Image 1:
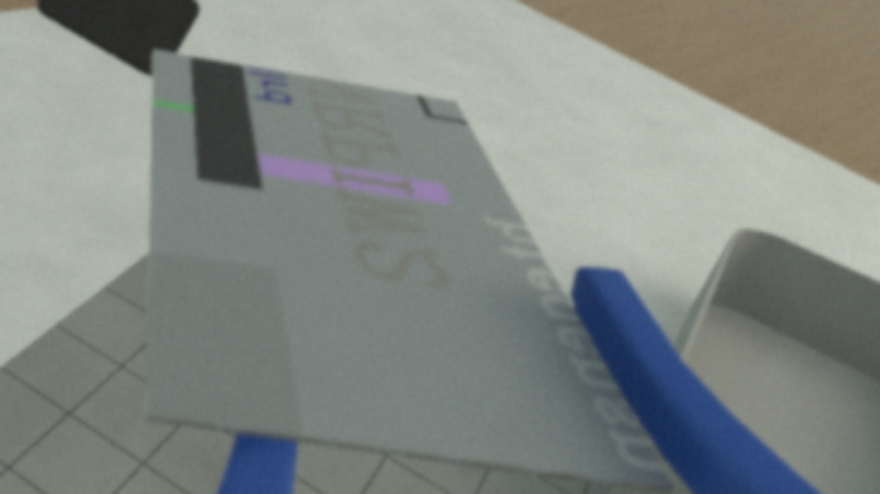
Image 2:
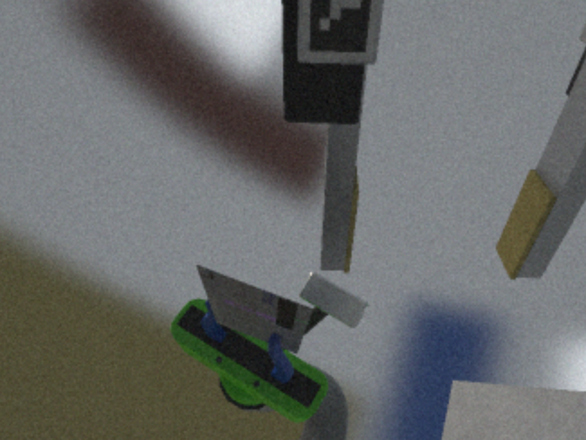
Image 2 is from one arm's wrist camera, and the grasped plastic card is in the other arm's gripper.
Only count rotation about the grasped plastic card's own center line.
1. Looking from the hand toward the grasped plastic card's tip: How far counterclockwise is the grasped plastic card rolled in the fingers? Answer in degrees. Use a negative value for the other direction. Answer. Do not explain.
-10.6
